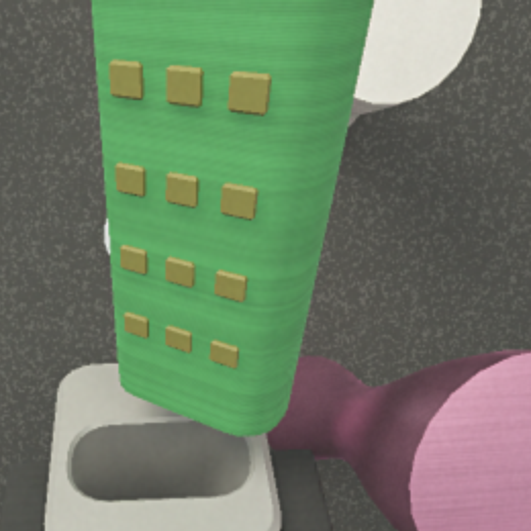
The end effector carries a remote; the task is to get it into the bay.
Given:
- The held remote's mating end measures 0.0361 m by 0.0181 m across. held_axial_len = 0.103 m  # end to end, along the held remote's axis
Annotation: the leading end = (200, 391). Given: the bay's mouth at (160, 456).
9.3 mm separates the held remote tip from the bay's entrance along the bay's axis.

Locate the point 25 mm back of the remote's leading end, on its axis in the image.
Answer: (207, 274)
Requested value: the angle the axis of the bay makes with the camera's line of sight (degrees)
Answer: 37.2
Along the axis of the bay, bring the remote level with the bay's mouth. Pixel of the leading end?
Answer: (199, 420)
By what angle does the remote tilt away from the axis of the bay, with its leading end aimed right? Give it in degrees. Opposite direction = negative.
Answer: -0.9
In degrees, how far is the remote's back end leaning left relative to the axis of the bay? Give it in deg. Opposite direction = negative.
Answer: -0.9
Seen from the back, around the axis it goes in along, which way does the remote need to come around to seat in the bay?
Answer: Counterclockwise
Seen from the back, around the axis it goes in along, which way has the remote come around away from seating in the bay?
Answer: Clockwise
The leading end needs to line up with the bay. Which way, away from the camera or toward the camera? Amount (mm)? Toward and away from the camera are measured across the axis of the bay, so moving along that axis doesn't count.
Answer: 10.1 mm toward
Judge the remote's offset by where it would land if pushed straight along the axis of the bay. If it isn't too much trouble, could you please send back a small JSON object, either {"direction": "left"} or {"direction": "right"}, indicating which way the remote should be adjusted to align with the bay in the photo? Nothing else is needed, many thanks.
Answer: {"direction": "left"}
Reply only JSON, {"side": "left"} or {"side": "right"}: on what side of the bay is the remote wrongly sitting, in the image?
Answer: {"side": "right"}
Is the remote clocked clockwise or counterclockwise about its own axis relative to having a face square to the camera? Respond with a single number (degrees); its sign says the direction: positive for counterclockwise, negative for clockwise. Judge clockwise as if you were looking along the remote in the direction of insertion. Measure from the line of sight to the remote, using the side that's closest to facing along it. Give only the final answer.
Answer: -27.9
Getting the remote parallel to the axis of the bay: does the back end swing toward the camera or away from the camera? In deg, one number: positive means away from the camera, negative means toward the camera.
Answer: -9.4
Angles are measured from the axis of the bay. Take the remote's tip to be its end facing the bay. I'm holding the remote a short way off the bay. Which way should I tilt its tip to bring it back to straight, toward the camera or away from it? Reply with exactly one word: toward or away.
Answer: away
